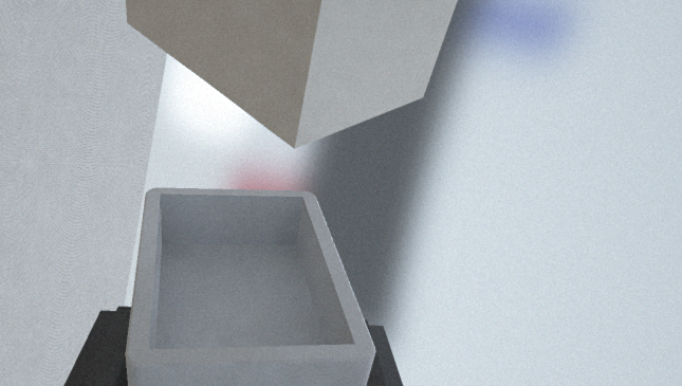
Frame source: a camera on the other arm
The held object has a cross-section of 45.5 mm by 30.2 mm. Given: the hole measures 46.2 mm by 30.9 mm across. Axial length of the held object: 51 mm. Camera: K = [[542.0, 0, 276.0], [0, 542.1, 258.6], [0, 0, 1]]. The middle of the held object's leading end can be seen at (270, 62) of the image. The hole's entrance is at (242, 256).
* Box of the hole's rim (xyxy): [148, 193, 355, 349]
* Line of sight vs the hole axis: 55°
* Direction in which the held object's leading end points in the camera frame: [-0.13, 0.70, 0.71]
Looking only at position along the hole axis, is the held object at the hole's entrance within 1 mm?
No
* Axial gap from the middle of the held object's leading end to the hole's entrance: 30.2 mm
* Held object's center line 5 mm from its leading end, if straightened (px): (273, 32)
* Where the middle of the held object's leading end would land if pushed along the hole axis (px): (257, 209)
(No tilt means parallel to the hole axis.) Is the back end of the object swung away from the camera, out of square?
No
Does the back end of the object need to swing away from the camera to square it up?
Yes
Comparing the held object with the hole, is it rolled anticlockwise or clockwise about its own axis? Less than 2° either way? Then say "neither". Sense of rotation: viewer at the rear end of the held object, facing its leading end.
Anticlockwise
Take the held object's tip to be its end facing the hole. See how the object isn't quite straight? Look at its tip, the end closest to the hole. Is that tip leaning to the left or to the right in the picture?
Left
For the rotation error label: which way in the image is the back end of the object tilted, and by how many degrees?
Right, 2°
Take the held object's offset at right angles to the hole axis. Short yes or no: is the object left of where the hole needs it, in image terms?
No
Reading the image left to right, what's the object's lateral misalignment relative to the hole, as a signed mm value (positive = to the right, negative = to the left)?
+2.2 mm
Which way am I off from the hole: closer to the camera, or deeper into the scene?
Deeper into the scene.
